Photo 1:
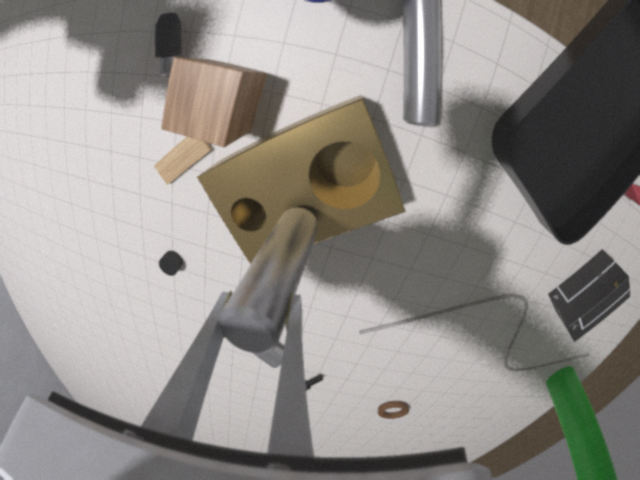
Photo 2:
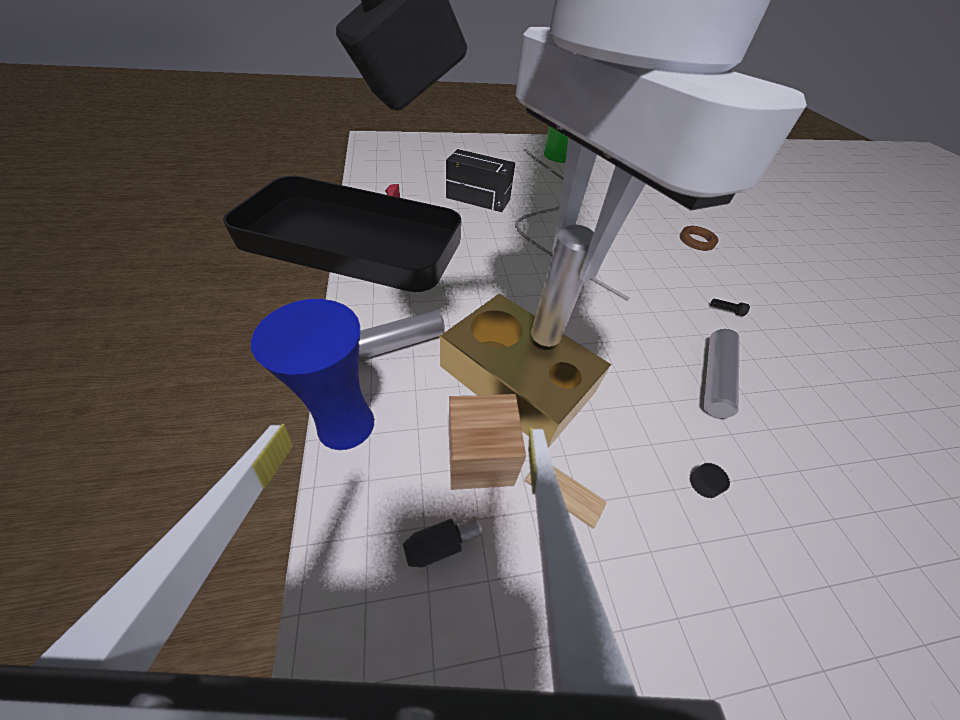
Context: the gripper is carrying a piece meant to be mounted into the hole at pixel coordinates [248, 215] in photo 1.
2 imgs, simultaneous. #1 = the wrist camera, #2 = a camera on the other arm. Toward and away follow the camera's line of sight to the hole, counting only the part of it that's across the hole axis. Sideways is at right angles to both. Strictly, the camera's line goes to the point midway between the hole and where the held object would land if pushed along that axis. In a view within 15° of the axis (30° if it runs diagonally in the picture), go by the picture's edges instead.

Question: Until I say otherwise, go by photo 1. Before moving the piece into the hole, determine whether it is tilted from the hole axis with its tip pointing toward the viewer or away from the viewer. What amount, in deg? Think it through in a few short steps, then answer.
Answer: Tip at (299, 224)
50 mm back along its center line: (274, 276)
If it were straight, that would be at (280, 280)
The difference has a component of 0.5 px toward the viewer
At about 1.86 px/mm, that's 0.5 / 1.86 = 0.3 mm
Its back end leans asin(0.3 / 50) = 0° that way
Answer: 0 degrees

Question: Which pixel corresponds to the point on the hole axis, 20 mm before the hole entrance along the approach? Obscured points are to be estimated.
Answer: (237, 231)

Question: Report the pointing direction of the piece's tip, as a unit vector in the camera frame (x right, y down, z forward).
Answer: [0.15, -0.47, 0.87]

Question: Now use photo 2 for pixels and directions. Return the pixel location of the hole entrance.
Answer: (565, 375)

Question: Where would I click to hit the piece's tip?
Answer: (545, 335)

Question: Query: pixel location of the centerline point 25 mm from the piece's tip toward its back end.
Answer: (553, 311)

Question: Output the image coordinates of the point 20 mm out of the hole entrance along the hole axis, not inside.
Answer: (573, 356)

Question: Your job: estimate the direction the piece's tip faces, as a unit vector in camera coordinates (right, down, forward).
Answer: [-0.06, 0.58, 0.81]

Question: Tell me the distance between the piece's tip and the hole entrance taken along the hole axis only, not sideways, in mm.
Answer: 6.0

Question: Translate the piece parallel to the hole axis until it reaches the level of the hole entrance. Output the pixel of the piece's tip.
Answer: (544, 341)

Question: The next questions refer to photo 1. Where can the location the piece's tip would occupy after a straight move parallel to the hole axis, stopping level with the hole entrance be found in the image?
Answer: (301, 219)
